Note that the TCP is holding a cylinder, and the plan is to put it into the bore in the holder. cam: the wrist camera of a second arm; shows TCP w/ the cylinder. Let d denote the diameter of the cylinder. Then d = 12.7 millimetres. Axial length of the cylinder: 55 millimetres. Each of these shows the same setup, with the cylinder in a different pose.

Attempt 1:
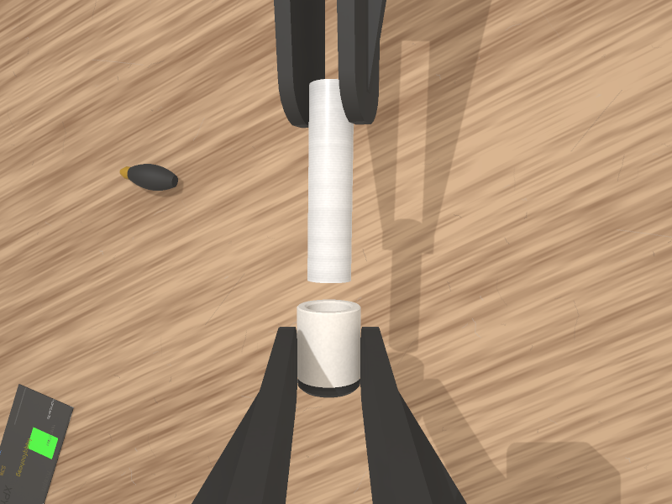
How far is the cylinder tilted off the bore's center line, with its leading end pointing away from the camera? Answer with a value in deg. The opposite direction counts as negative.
-2

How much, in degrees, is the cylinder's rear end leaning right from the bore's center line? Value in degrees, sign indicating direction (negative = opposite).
1

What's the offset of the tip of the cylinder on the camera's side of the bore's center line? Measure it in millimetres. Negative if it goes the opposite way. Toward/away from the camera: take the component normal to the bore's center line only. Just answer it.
0.0

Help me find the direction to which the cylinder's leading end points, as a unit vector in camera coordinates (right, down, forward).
[-0.01, 1.00, 0.08]

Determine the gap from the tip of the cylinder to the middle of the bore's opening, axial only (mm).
7.5 mm

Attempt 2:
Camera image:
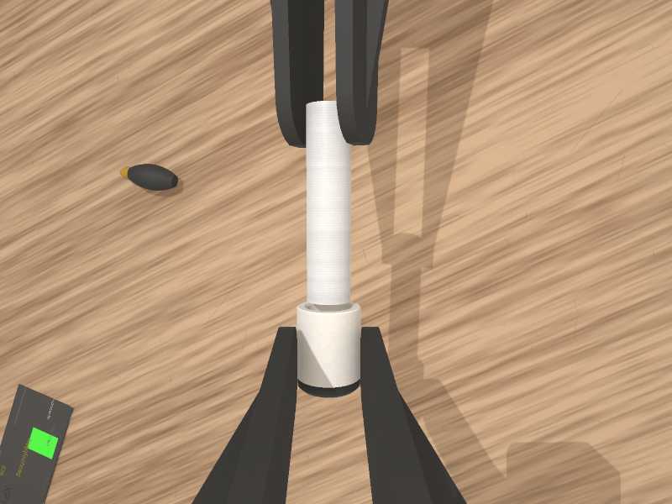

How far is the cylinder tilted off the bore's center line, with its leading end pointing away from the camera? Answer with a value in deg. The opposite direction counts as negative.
0

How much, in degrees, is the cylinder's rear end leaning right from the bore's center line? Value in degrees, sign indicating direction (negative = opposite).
0

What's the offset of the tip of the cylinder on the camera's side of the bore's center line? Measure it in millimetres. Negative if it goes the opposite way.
0.1

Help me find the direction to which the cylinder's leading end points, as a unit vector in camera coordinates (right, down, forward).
[0.00, 0.99, 0.11]

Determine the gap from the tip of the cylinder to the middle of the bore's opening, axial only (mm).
1.6 mm

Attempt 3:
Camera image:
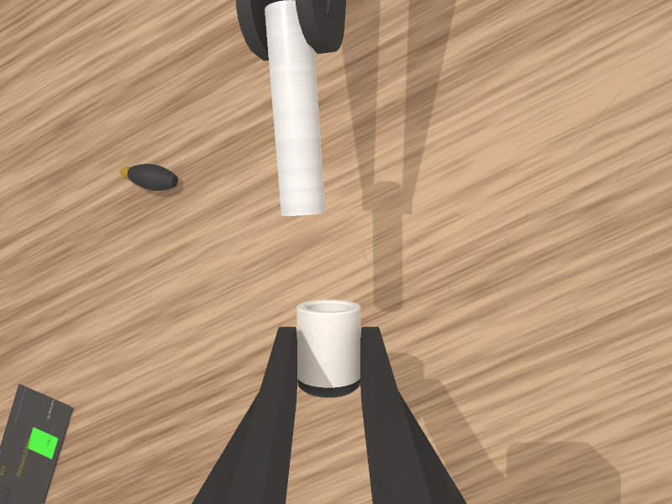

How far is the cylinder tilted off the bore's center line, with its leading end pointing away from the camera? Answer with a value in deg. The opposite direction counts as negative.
2

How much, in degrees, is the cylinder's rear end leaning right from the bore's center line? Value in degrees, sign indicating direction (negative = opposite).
-4

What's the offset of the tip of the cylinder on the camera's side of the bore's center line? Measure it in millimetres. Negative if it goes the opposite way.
-1.2

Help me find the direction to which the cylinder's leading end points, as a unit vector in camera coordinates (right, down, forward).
[0.06, 0.99, 0.15]

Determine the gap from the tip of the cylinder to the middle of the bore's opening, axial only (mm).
26.8 mm

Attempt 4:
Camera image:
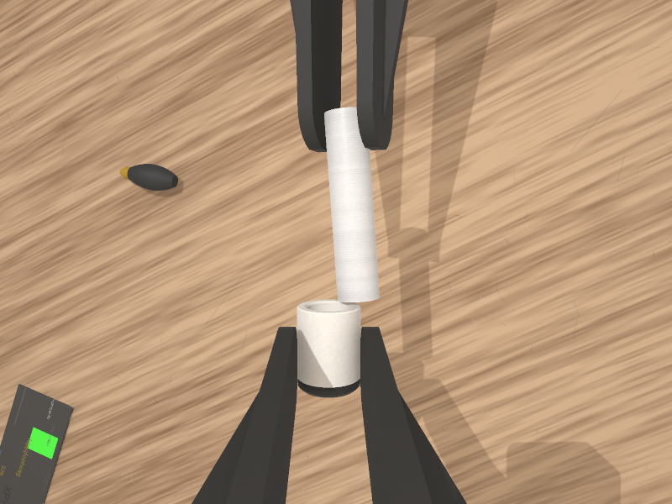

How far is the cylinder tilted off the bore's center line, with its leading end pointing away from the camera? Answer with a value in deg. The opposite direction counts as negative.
-2

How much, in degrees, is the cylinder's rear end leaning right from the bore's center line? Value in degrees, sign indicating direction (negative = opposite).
-4

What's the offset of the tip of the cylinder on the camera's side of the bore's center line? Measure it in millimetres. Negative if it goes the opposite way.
-5.4

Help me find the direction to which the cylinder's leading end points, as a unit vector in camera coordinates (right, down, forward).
[0.07, 0.99, 0.09]

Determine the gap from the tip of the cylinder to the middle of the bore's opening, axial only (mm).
1.1 mm

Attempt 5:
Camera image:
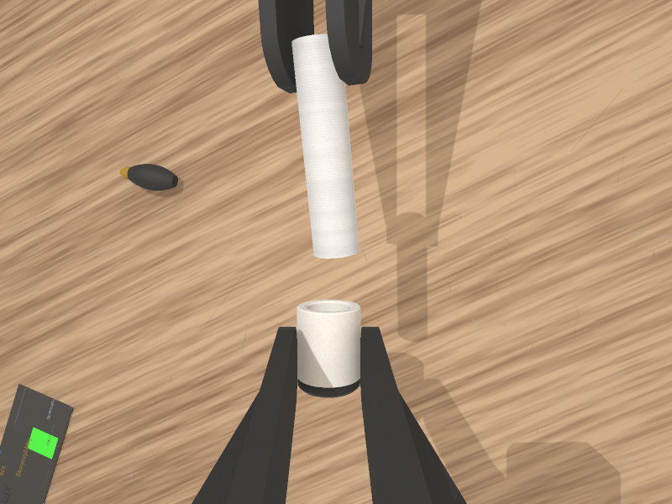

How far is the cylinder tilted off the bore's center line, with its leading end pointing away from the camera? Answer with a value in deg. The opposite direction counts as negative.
6

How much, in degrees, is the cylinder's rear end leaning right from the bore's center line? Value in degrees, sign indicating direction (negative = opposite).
-5

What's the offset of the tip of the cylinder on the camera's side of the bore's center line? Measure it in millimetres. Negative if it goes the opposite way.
4.8

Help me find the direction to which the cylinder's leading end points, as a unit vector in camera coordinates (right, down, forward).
[0.09, 0.97, 0.22]

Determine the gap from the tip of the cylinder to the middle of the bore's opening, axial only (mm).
16.0 mm

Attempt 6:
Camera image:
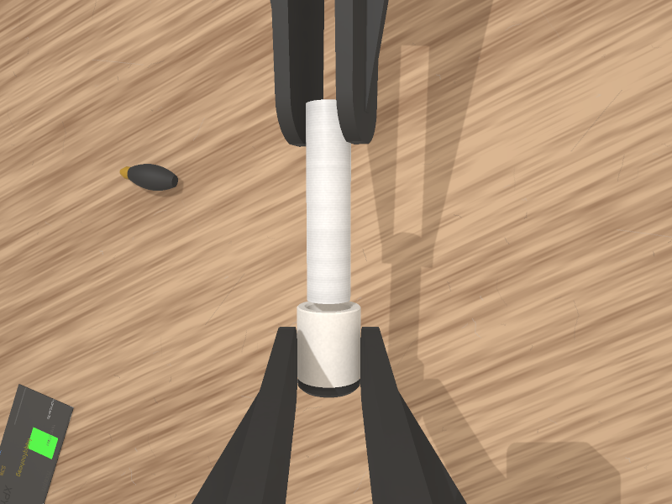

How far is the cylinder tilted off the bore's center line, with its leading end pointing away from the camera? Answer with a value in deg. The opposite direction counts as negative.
0

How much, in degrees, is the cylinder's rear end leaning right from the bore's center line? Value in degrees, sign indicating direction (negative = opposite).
0

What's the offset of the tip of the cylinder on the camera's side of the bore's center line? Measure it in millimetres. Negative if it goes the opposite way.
0.0

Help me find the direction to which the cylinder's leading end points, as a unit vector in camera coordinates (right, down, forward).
[0.00, 0.99, 0.11]

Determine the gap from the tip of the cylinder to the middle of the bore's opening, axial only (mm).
1.9 mm

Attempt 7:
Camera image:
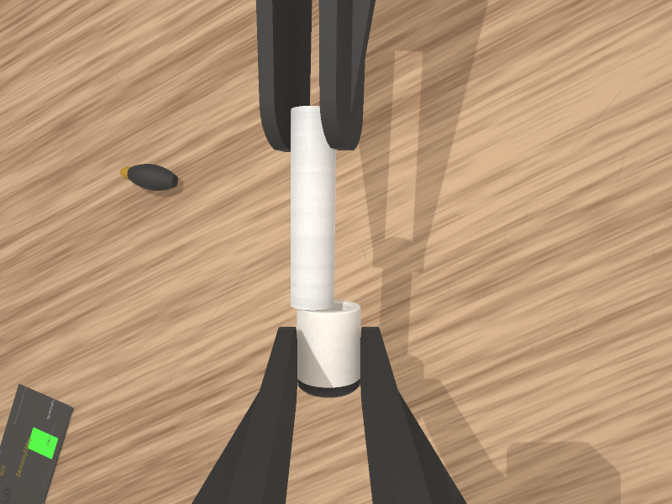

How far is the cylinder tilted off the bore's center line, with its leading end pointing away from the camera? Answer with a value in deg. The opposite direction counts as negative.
0

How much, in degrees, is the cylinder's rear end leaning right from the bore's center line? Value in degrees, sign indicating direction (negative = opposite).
1

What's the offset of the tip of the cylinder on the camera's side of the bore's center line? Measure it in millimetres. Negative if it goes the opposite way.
0.1

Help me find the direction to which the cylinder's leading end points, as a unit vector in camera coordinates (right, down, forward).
[-0.01, 0.99, 0.12]

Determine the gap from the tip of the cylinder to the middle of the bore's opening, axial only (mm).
0.2 mm

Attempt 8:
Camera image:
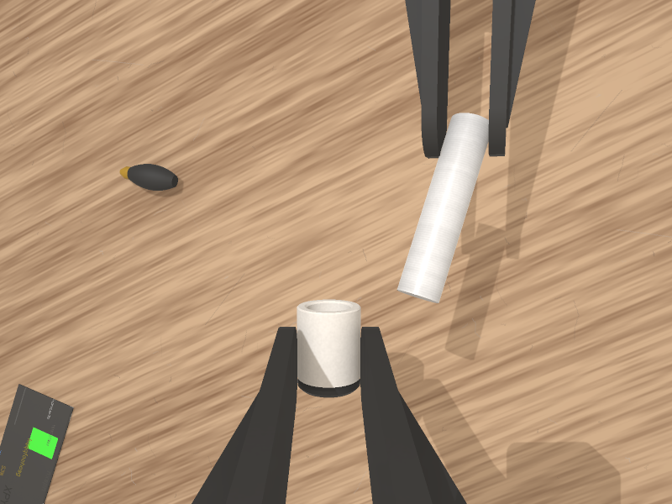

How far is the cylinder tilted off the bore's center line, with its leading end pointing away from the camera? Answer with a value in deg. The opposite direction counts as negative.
-13

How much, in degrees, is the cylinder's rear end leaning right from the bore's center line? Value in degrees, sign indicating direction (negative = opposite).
17

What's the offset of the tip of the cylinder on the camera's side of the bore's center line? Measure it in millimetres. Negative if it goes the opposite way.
-3.3

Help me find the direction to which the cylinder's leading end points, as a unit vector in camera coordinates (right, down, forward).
[-0.31, 0.95, -0.08]

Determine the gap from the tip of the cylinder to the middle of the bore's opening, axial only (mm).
2.5 mm
